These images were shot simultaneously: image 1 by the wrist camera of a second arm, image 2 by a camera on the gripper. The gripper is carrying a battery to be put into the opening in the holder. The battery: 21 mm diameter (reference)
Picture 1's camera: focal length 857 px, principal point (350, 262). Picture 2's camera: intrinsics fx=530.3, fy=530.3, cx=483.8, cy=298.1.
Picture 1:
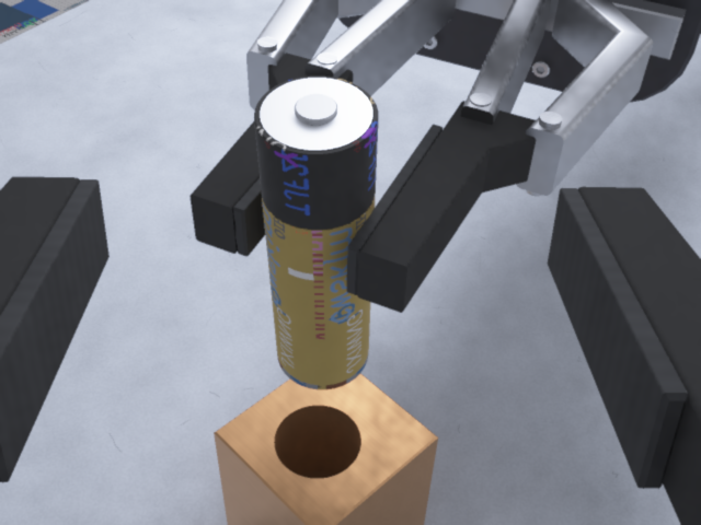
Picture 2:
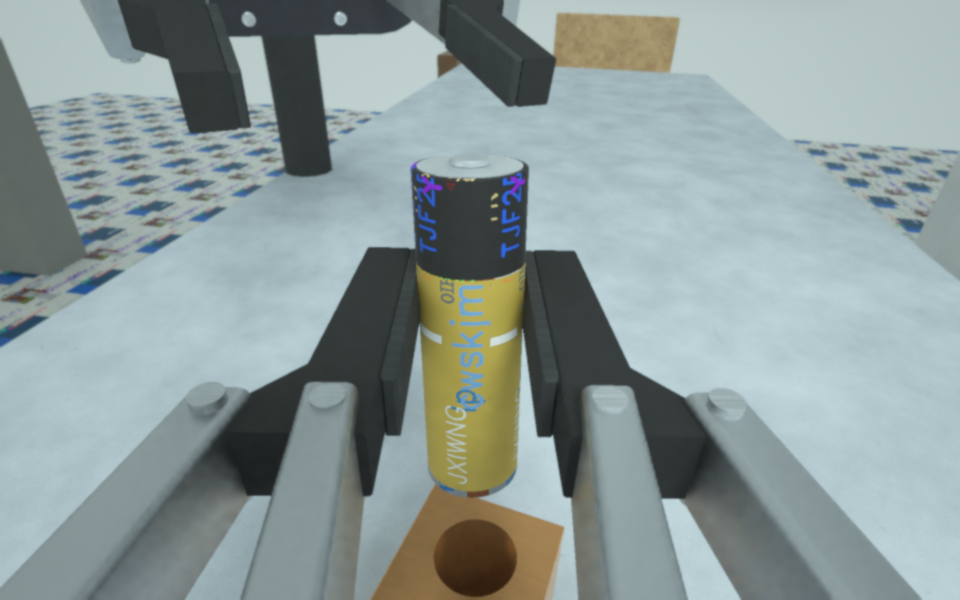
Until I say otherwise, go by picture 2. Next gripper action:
Tilt the battery's tail end 5° nearer to the camera, pivoting on its leading end. Move the battery 1.3 mm to the right. Then push it straight in.
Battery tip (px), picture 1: (323, 352)
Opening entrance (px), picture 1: (317, 440)
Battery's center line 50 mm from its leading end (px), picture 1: (318, 197)
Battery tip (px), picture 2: (472, 464)
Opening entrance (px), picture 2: (475, 555)
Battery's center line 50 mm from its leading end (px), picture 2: (470, 268)
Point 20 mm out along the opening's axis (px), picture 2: (476, 507)
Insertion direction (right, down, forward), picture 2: [-0.03, 0.86, 0.52]
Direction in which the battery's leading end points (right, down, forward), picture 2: [0.00, 0.90, 0.44]
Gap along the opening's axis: 35.9 mm
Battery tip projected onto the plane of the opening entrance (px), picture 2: (470, 556)
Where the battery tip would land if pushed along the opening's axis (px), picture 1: (322, 441)
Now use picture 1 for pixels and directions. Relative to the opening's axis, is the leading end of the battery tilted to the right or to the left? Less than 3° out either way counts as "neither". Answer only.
neither
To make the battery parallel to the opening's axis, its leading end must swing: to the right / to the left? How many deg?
Left, 1°
